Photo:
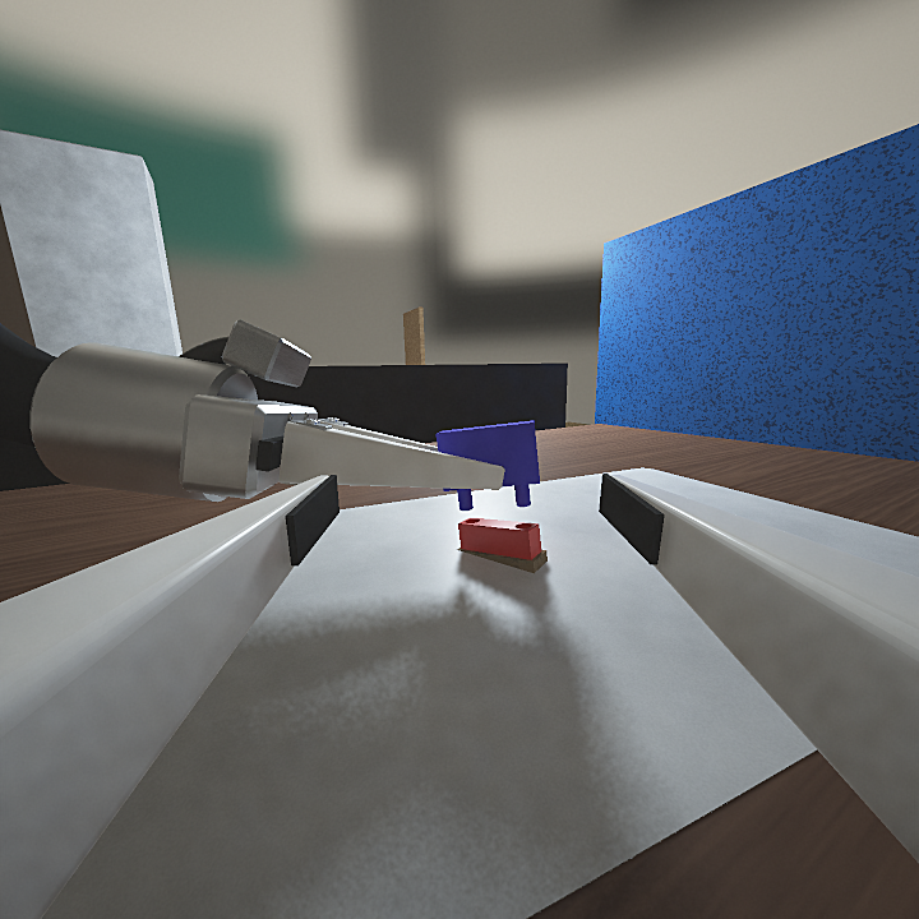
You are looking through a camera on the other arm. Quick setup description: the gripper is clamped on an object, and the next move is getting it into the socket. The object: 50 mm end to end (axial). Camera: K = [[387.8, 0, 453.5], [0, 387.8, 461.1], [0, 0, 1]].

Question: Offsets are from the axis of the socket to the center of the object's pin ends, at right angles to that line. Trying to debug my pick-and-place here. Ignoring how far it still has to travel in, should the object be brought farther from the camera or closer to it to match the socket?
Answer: Closer
